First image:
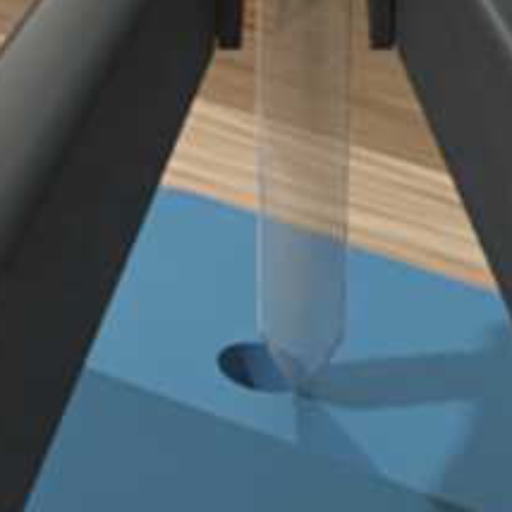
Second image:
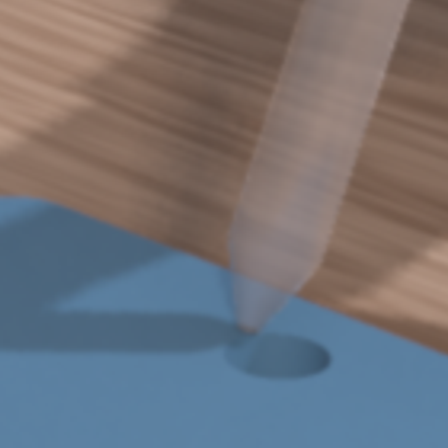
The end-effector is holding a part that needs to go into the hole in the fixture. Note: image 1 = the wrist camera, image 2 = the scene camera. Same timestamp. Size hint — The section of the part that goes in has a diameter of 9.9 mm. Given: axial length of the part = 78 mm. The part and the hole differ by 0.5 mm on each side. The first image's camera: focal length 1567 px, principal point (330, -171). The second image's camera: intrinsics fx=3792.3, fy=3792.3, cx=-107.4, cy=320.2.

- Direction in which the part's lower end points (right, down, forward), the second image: [-0.28, 0.92, 0.27]
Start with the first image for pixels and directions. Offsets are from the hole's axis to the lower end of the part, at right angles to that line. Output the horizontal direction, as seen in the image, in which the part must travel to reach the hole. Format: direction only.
left
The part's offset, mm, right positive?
5 mm
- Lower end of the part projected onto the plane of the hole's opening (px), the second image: (247, 333)
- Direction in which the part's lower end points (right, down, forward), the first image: [-0.01, 0.91, 0.41]
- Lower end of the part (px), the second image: (247, 329)
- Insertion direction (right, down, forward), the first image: [-0.19, 0.97, 0.18]
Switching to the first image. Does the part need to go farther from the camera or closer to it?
Farther from the camera, by 3 mm.
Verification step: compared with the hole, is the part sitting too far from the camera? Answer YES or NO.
NO
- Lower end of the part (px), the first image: (301, 386)
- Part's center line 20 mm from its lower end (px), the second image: (307, 147)
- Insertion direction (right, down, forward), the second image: [-0.01, 0.91, 0.42]
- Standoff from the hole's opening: 1 mm
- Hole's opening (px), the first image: (262, 367)
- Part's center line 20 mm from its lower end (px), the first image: (303, 247)
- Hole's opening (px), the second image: (277, 356)
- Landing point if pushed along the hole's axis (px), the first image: (301, 390)
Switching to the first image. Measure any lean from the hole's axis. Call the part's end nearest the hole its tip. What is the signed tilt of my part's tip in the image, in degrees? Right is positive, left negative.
9°
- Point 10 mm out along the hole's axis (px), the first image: (278, 289)
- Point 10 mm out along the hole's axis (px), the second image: (282, 266)
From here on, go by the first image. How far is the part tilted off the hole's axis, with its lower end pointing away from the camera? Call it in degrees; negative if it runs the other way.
15
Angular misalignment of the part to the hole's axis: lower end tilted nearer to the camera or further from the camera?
Further
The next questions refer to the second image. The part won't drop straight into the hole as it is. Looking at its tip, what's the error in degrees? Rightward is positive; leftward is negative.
-14°
